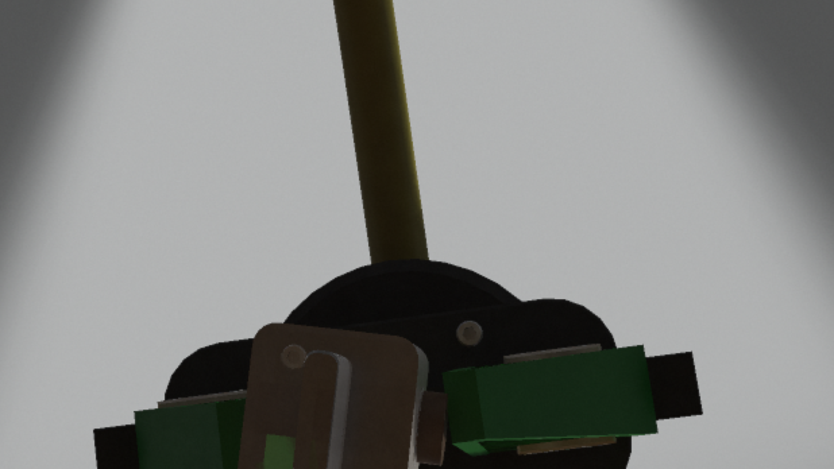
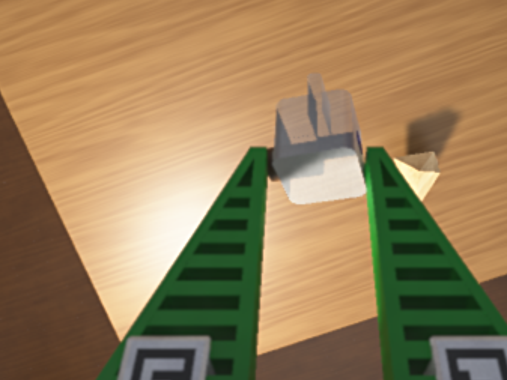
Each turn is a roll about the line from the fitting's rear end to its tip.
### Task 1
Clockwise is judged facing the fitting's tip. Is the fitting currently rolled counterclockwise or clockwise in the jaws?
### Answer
Clockwise

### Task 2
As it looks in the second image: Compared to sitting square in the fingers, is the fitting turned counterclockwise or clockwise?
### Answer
Counterclockwise
